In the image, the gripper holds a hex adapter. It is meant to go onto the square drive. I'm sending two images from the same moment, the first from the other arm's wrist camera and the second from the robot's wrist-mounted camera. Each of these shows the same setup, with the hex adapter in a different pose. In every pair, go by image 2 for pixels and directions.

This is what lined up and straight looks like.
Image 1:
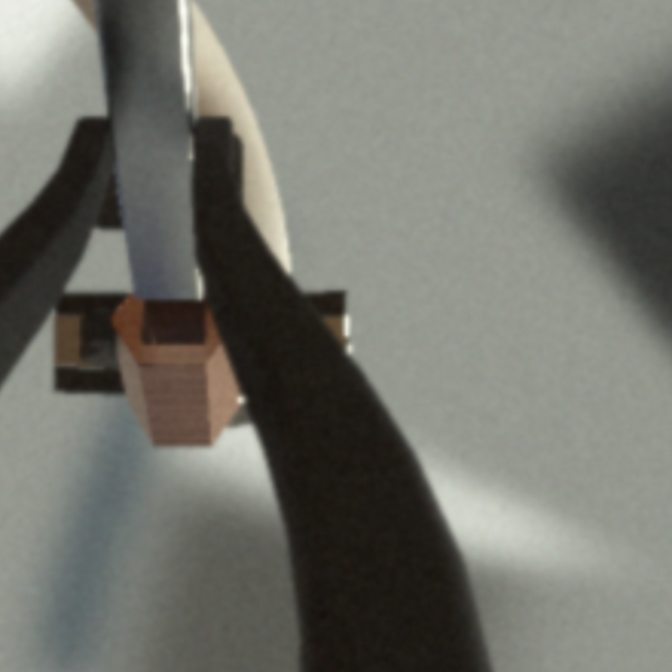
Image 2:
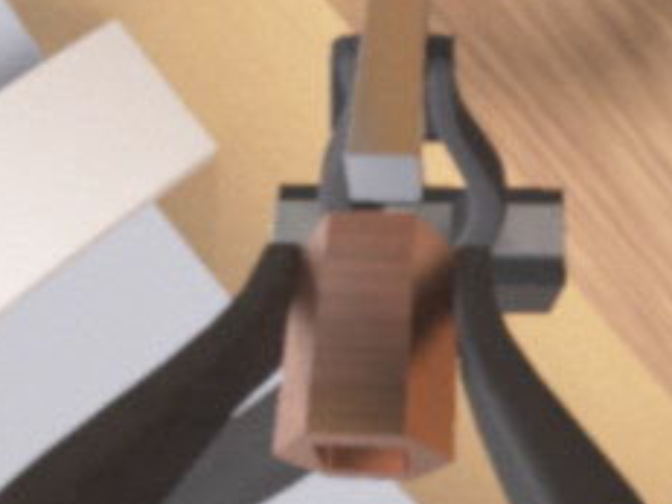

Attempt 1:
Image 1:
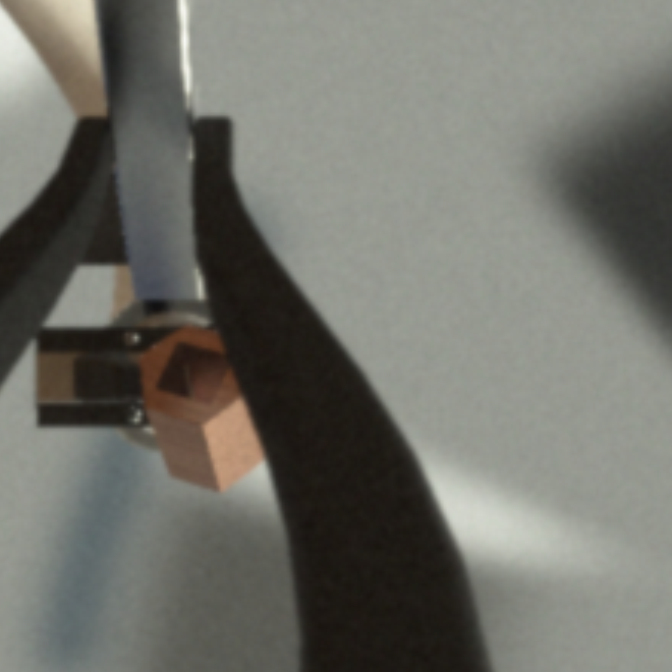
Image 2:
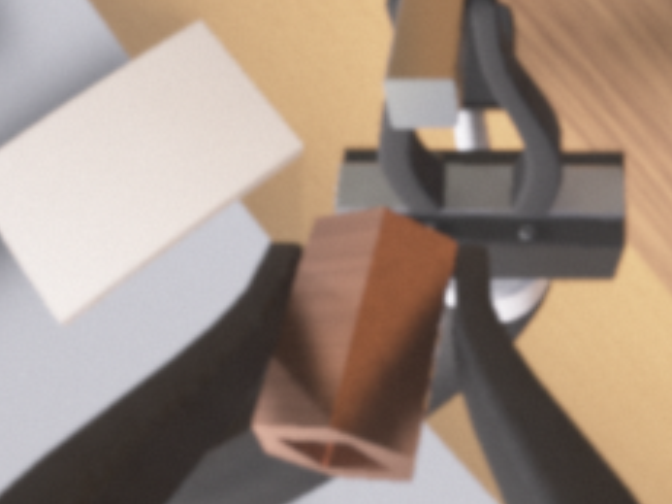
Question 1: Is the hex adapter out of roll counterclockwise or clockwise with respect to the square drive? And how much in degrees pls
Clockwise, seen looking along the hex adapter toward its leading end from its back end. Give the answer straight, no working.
21.0° counterclockwise
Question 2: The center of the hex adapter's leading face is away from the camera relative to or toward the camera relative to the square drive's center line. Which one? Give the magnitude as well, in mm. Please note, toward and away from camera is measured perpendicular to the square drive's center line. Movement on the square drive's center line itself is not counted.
4.7 mm away
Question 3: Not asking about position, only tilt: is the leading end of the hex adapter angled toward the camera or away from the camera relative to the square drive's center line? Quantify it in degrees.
0.9° toward

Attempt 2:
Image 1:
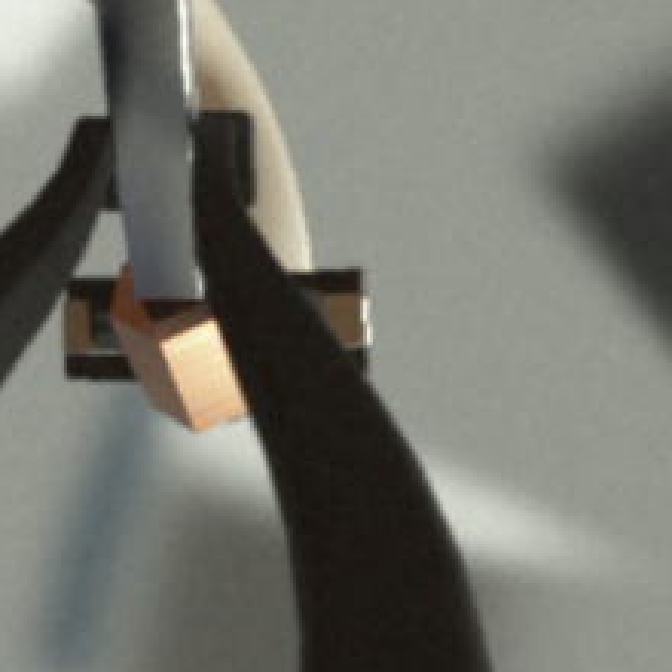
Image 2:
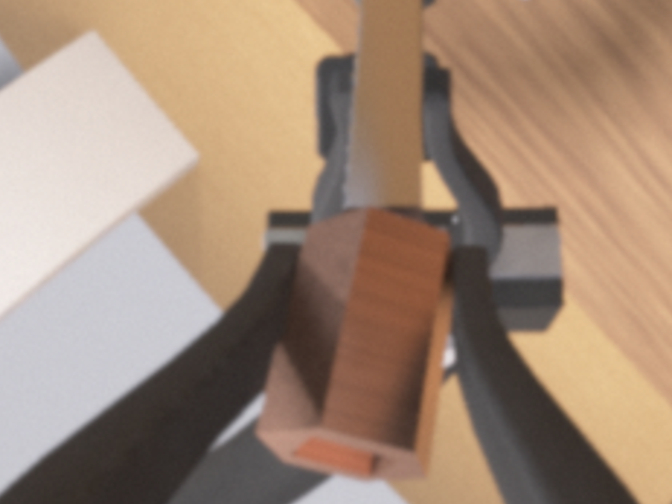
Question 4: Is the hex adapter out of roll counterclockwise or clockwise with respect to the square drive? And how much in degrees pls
24.0° clockwise
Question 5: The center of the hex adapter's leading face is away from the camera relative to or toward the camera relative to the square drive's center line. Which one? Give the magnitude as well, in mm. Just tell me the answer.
0.0 mm
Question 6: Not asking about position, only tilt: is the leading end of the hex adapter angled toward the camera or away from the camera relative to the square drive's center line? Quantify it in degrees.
1.2° toward

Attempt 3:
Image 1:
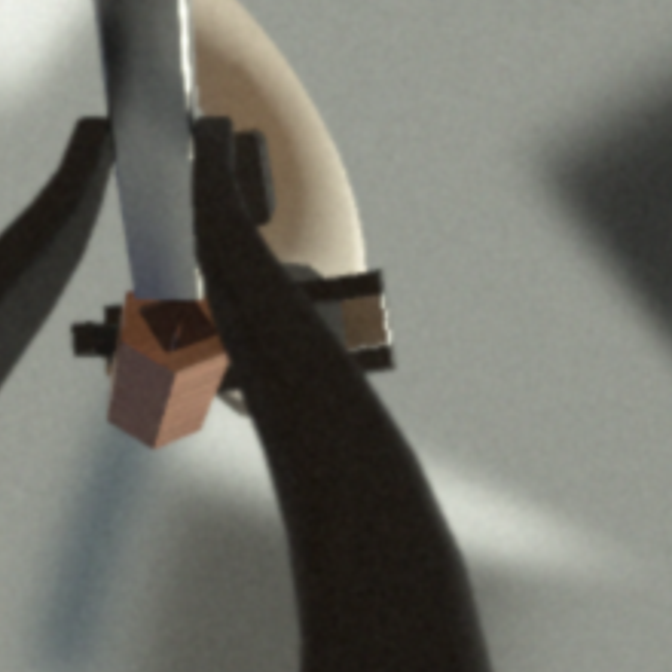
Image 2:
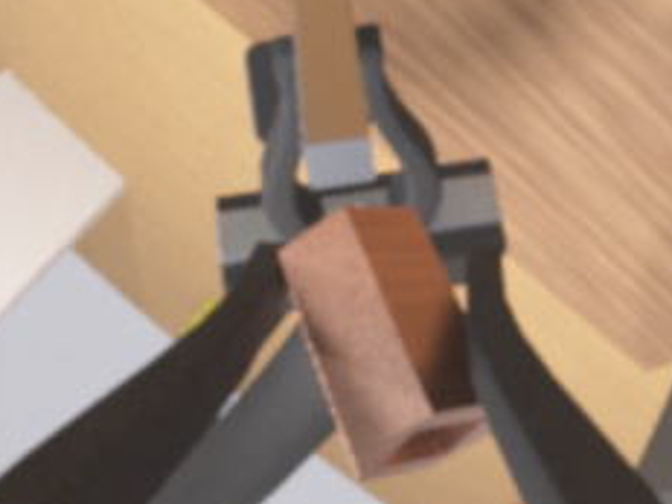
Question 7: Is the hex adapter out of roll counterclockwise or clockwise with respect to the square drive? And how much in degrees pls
31.6° clockwise
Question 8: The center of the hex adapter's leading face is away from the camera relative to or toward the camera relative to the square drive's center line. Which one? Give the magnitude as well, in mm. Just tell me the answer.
4.5 mm toward
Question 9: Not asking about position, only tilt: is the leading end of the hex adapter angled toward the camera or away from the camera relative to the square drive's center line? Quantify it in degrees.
0.2° toward

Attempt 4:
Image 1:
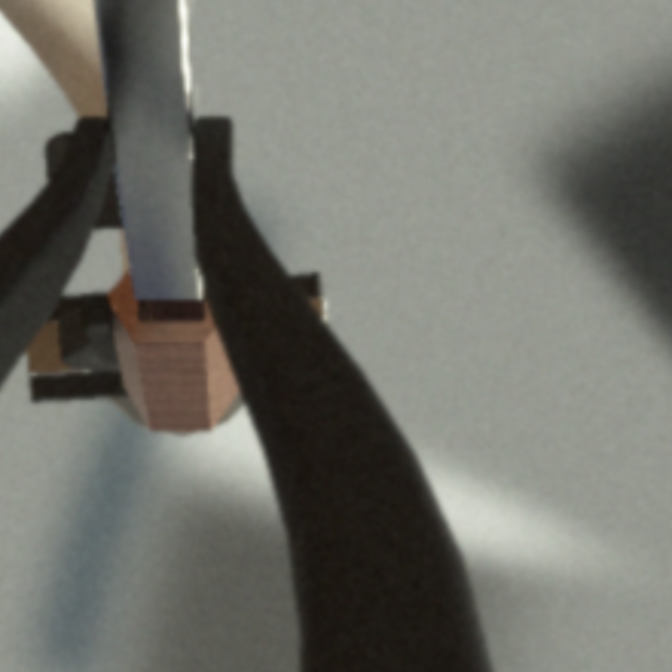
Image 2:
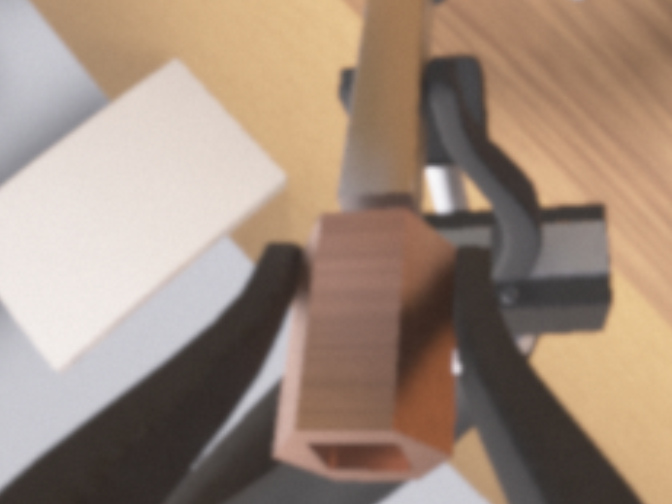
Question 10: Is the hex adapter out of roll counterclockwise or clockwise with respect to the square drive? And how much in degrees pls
0.0°
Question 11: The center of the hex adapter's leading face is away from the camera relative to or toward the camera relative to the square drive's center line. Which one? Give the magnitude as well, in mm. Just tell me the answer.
0.1 mm away
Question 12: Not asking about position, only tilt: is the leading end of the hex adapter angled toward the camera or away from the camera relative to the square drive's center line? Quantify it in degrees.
0.0°

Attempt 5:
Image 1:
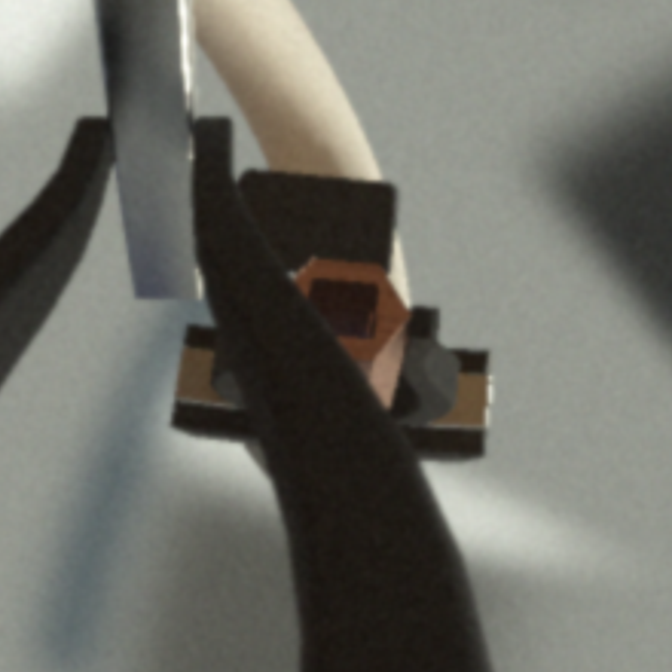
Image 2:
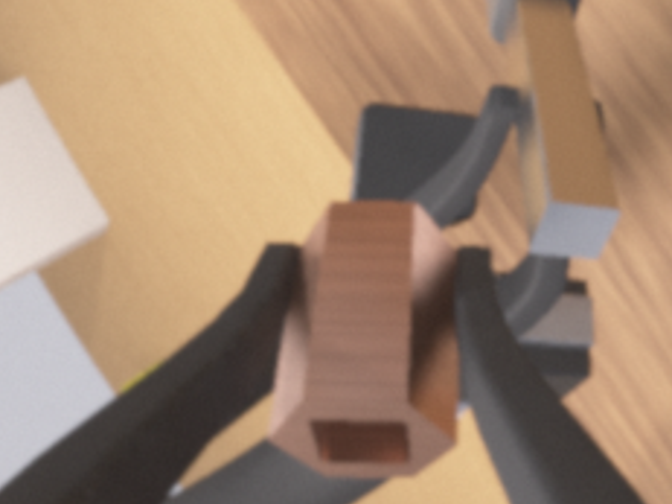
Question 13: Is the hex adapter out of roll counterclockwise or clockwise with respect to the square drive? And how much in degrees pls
10.3° counterclockwise
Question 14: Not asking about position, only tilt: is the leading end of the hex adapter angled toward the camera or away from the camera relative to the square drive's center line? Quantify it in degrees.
1.1° away
